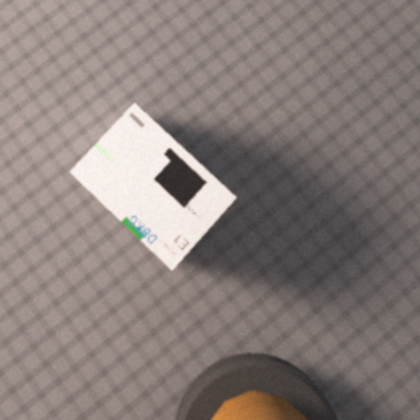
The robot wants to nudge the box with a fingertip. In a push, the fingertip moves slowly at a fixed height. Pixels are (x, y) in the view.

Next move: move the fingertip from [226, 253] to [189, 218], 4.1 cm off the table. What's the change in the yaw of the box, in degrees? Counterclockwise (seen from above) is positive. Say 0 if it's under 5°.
0
